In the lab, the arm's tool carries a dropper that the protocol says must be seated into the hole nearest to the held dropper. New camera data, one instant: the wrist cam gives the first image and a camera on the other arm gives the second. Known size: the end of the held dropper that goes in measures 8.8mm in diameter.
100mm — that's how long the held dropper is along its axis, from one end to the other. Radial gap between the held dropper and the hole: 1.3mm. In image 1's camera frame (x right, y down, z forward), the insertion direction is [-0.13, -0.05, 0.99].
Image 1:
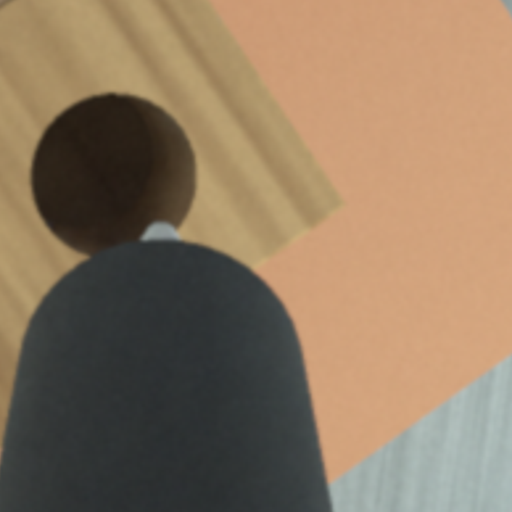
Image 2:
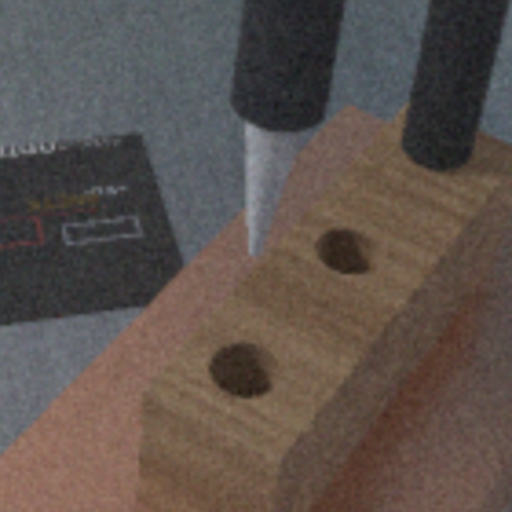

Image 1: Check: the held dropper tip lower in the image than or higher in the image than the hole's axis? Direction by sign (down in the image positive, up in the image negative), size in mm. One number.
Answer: +1.7

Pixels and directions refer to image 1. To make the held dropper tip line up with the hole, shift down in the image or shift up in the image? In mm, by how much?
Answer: 1.7 mm up

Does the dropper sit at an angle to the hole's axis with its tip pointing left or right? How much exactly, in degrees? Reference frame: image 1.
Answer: 7.5° right

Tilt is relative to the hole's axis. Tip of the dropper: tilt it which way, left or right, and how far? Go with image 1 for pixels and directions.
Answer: 7.5° to the left

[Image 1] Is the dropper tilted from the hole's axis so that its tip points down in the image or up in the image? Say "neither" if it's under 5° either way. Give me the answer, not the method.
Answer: up

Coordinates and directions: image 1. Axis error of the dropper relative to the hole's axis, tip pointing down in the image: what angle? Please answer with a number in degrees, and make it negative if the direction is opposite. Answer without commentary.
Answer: -9.9

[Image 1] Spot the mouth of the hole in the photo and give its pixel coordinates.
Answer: [114, 176]

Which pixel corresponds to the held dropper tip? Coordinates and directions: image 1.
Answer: [161, 237]

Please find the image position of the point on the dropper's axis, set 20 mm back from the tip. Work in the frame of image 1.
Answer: [161, 347]

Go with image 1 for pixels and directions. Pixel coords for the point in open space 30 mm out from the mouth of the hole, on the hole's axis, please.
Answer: [175, 215]

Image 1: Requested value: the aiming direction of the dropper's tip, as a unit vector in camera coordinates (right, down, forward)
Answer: [0.00, -0.22, 0.98]

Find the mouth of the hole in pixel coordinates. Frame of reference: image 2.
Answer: [245, 369]

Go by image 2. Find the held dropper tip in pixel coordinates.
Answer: [254, 253]

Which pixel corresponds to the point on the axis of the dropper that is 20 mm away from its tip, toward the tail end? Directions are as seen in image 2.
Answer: [273, 134]

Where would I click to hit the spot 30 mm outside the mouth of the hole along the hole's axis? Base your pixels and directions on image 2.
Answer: [262, 233]

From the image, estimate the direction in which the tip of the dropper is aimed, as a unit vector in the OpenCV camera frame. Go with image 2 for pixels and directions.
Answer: [-0.16, 0.84, 0.52]

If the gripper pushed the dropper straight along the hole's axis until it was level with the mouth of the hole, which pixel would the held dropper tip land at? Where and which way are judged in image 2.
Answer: [240, 361]

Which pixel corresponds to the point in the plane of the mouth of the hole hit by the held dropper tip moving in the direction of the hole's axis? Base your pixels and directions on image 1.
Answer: [113, 202]
